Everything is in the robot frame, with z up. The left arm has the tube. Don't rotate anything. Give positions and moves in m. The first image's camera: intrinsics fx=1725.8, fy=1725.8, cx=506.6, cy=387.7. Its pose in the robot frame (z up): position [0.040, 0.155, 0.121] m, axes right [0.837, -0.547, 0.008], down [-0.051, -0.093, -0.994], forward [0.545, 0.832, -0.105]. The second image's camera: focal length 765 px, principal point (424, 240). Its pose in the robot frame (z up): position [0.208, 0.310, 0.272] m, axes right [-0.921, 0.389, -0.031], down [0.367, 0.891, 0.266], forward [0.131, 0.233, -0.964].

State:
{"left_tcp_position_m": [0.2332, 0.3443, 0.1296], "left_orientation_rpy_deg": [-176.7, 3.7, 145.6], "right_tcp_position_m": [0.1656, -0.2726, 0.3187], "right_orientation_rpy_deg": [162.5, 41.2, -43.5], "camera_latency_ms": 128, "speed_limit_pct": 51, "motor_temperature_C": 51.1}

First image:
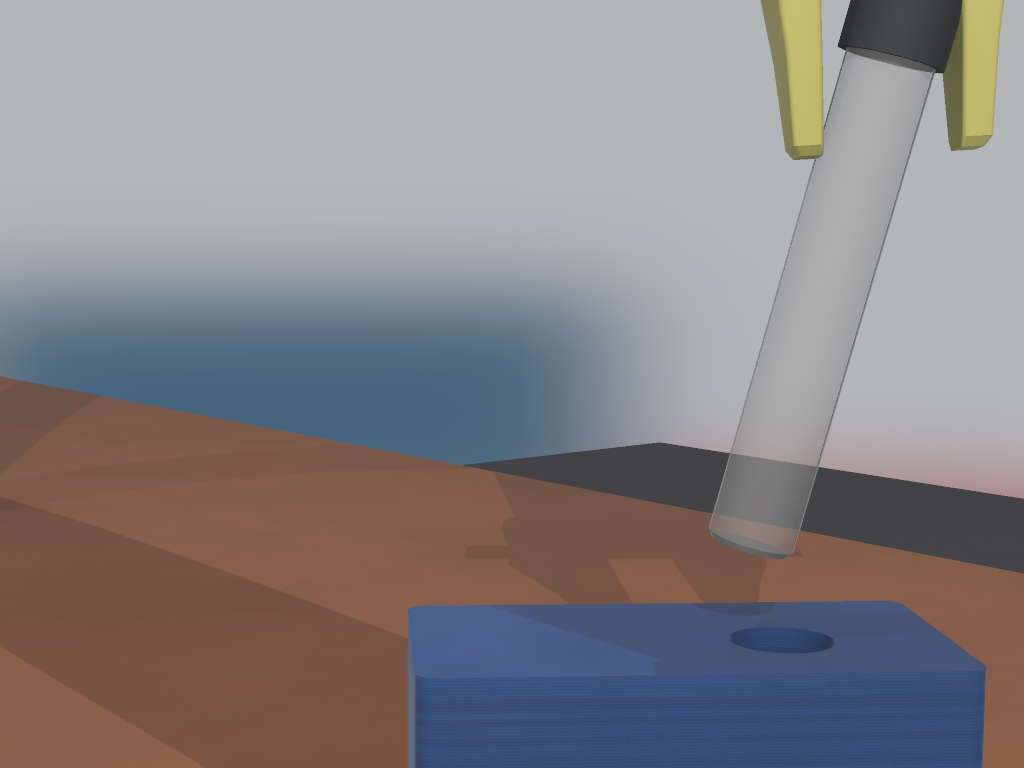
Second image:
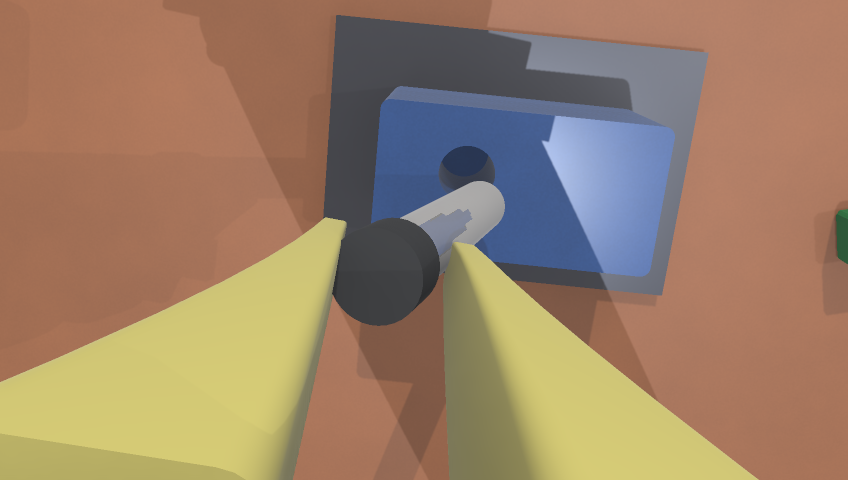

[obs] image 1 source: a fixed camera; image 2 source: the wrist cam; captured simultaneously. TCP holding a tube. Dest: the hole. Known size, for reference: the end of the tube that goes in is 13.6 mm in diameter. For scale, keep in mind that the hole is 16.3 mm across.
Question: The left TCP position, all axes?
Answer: [0.2332, 0.3443, 0.1296]
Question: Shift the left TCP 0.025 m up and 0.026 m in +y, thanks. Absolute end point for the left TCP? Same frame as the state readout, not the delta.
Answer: [0.2332, 0.3703, 0.1546]
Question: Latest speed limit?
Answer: 51%
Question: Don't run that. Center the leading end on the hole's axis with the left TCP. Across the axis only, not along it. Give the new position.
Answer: [0.2341, 0.3373, 0.1296]
